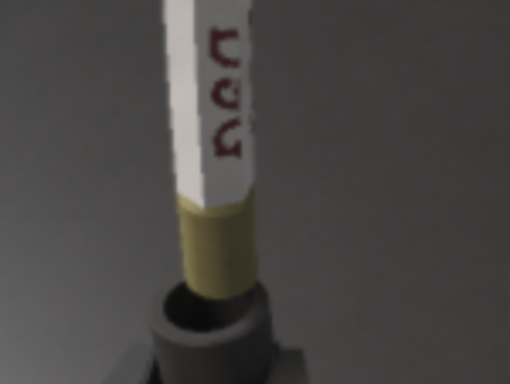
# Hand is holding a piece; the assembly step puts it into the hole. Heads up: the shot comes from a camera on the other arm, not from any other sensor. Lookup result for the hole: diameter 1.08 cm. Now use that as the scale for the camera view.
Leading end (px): (222, 280)
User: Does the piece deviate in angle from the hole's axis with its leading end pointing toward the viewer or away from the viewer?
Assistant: Away
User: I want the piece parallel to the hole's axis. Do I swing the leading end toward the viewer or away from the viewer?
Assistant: Toward
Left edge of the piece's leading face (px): (194, 283)
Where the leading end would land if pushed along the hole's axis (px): (223, 289)
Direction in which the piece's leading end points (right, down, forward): [-0.11, 0.78, 0.62]
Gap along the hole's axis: 1.4 mm
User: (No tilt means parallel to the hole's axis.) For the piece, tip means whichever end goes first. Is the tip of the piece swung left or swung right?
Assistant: It's swung left.
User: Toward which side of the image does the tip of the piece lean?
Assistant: Left
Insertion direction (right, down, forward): [-0.03, 0.81, 0.58]
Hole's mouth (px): (207, 302)
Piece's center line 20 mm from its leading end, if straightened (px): (202, 130)
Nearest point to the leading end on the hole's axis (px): (206, 293)
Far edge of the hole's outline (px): (203, 274)
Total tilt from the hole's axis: 5°
